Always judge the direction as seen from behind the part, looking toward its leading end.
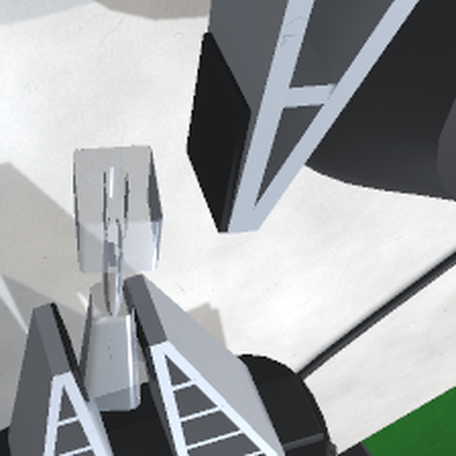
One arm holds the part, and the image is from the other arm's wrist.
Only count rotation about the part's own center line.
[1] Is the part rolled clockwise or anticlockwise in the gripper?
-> anticlockwise

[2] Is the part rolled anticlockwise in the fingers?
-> yes
